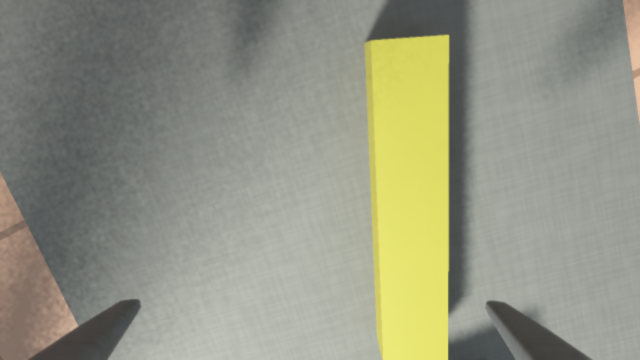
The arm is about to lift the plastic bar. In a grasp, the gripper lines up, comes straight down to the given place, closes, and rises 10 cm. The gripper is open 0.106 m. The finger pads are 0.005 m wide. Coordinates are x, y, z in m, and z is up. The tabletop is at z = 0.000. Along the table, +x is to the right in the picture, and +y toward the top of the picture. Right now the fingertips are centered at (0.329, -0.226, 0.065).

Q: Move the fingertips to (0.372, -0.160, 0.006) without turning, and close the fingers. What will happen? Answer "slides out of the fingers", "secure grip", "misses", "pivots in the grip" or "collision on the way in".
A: secure grip

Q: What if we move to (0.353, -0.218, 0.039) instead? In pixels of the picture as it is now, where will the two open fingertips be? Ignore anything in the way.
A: (233, 244) and (527, 246)

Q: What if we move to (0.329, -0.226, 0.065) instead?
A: (140, 304) and (485, 305)
